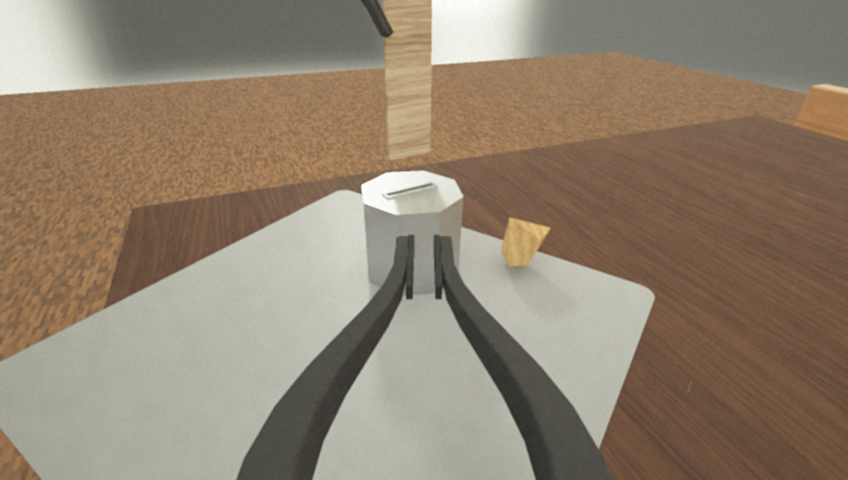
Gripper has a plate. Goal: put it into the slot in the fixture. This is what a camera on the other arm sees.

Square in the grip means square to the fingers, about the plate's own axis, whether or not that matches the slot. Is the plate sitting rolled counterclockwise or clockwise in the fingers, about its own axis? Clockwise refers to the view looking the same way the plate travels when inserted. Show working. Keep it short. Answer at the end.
Across its tip, its midline runs from (388, 160) to (429, 151)
Square in the fingers, that would run from (393, 162) to (424, 149)
So it's rolled about 19° clockwise
So: clockwise

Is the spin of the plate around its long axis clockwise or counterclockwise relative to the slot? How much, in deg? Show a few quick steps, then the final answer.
Across its tip, its midline runs from (388, 160) to (429, 151)
Matched to the slot, that would run from (388, 160) to (429, 151)
So it's rolled about 0°
So: 0°

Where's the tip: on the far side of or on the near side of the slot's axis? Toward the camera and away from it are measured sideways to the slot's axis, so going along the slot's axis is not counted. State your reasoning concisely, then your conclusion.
Tip at (409, 155), slot at (410, 188)
Gap along the axis ≈ 13.4 mm
Pushed straight in, it lands at (409, 174)
Its miss has a component of 14.4 px to the far side
Scale that way ≈ 0.61 px/mm
Offset = 14.4 / 0.61 = 23.6 mm
So: far side

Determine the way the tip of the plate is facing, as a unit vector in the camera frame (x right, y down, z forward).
[-0.01, 0.85, 0.52]

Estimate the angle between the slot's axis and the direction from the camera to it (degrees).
65

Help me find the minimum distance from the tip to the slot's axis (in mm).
23.4
